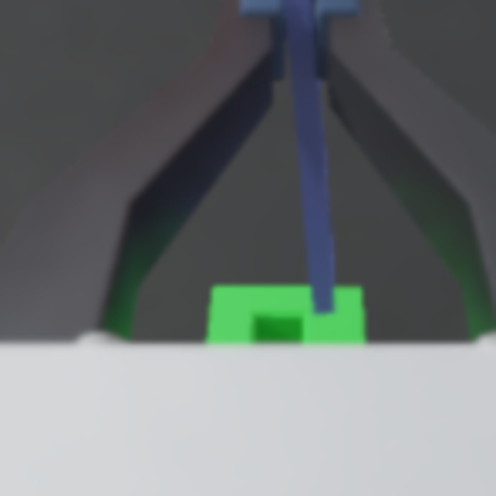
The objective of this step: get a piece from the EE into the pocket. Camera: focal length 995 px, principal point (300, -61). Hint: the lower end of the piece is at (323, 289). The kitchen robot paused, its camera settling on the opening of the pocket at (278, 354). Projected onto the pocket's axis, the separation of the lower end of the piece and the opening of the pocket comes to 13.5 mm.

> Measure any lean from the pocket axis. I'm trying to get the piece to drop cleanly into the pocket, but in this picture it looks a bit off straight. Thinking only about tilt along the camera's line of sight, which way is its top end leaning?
Away from the camera
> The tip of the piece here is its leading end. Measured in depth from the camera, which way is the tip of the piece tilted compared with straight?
Toward the camera
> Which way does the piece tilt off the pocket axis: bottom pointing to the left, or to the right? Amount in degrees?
4.3° right
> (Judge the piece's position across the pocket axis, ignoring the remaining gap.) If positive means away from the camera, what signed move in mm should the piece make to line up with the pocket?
-4 mm
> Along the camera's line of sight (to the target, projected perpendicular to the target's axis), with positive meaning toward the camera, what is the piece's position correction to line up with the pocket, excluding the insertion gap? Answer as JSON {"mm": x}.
{"mm": 4}
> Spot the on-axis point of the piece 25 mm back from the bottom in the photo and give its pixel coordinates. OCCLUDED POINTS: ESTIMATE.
(314, 180)
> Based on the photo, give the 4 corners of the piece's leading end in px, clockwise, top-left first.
(314, 267), (331, 266), (333, 314), (315, 315)
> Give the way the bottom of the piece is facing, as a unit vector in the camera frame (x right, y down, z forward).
[0.07, 0.93, 0.37]
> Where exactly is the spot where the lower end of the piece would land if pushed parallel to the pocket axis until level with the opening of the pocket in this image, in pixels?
(322, 338)
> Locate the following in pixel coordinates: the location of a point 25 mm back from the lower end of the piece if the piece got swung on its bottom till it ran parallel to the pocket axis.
(325, 191)
